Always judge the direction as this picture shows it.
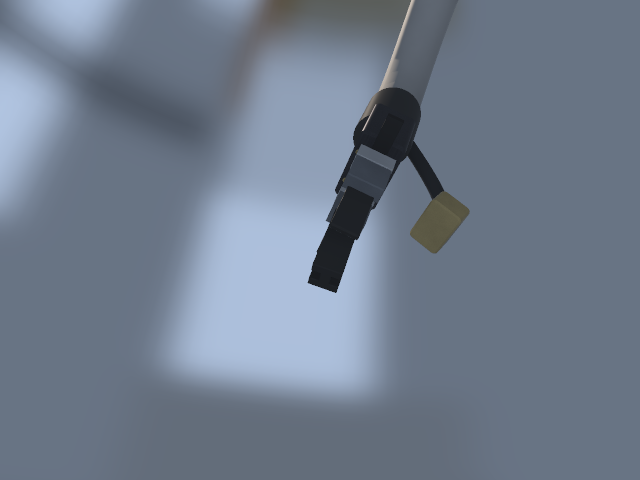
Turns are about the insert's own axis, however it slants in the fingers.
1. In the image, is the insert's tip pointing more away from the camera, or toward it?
toward

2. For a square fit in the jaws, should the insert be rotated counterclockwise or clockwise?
clockwise
